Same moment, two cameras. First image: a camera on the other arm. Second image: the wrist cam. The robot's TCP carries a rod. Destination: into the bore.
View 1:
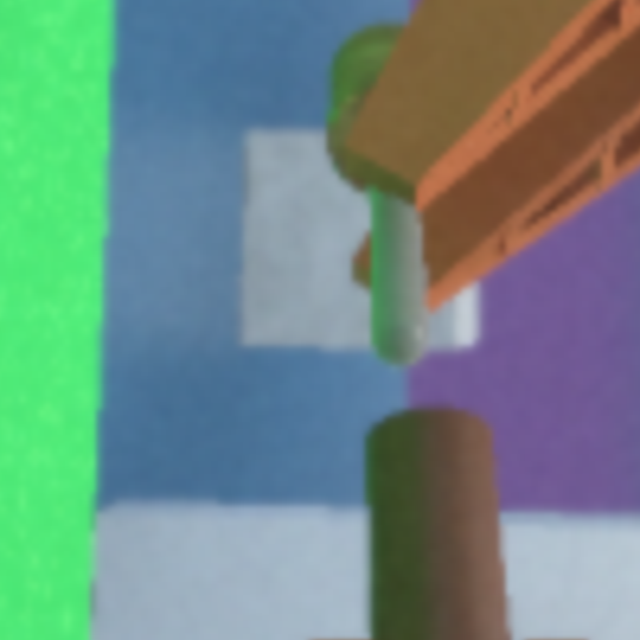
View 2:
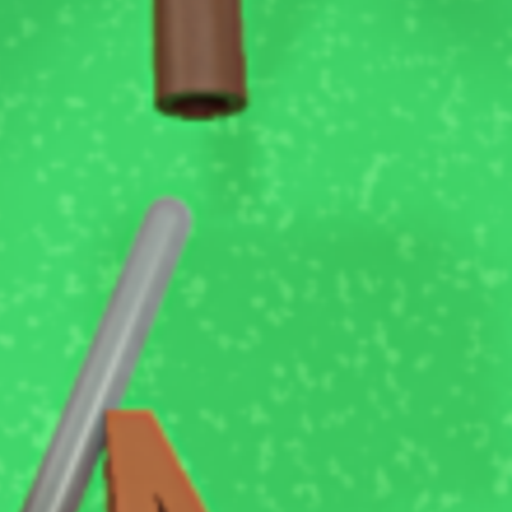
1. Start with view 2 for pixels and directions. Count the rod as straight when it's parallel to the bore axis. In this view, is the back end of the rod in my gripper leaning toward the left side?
Yes
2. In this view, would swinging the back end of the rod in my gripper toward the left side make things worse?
Yes
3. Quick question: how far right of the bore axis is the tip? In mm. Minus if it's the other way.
-2.8
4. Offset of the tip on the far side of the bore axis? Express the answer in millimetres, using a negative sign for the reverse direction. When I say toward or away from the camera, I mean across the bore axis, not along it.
+1.4
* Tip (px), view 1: [401, 353]
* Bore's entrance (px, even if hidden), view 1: [428, 440]
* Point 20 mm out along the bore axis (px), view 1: [416, 232]
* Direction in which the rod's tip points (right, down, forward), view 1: [0.05, 0.37, -0.93]
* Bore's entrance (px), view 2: [200, 105]
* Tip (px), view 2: [176, 199]
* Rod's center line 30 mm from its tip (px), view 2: [57, 490]
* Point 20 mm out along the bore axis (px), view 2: [209, 301]
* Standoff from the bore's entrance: 9.6 mm
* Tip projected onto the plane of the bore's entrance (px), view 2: [173, 110]
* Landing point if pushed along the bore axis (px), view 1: [405, 458]
